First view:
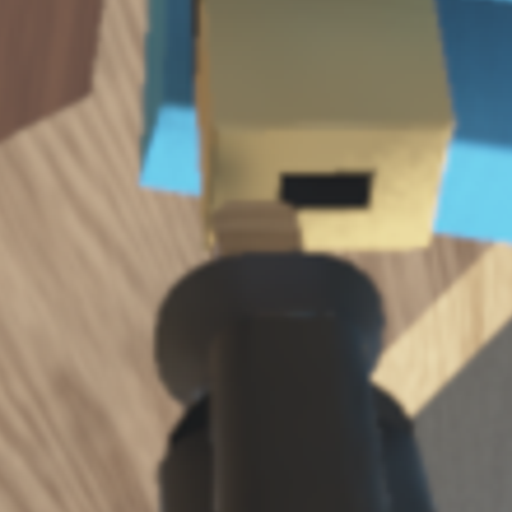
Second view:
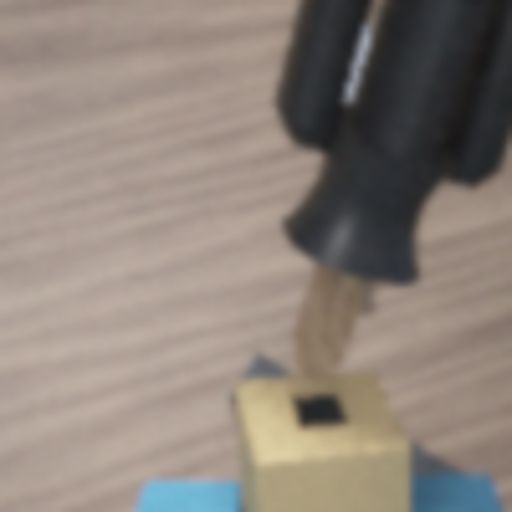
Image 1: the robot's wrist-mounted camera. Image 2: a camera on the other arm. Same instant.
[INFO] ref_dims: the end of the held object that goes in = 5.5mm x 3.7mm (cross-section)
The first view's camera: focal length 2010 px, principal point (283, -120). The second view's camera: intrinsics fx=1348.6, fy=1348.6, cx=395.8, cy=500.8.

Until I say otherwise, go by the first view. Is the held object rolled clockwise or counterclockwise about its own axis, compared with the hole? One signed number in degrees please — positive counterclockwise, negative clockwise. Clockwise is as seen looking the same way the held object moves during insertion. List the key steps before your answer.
Across its tip, its midline runs from (226, 214) to (274, 212)
Matched to the hole, that would run from (226, 213) to (274, 212)
So it's rolled about 1° counterclockwise
Final answer: 1

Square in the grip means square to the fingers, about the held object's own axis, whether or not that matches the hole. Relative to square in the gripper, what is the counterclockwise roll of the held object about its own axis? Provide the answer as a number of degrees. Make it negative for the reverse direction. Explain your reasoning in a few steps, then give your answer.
Across its tip, its midline runs from (226, 214) to (274, 212)
Square in the fingers, that would run from (226, 214) to (274, 211)
So it's rolled about 2° clockwise
Final answer: -2

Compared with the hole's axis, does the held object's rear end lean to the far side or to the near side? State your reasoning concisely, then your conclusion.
If it were straight, the held object would be seen about 54° from end-on
It's seen about 36° from end-on
Its rear end leans 54 - 36 = 18° to the near side, so its tip points to the far side
Final answer: near side

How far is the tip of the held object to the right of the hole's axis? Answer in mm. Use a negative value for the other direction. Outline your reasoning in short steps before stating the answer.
Tip at (250, 213), hole at (325, 192)
Gap along the axis ≈ 1.5 mm
Pushed straight in, it lands at (249, 194)
Its miss has a component of 76.2 px left
Scale that way ≈ 15.28 px/mm
Offset = 76.2 / 15.28 = 5.0 mm
Final answer: -5.0

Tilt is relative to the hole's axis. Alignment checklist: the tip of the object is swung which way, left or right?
left
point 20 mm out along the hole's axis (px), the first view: (354, 468)
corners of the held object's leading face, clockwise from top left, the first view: (227, 200), (274, 199), (273, 225), (226, 227)
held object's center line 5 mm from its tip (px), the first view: (257, 259)
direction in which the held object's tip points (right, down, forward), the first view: [-0.11, -0.44, 0.89]
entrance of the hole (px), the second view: (319, 411)
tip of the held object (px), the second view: (308, 372)
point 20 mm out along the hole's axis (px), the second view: (315, 199)
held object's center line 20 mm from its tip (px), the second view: (377, 171)
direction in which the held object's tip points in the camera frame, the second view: [-0.33, 0.83, 0.45]
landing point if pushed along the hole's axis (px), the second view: (308, 386)
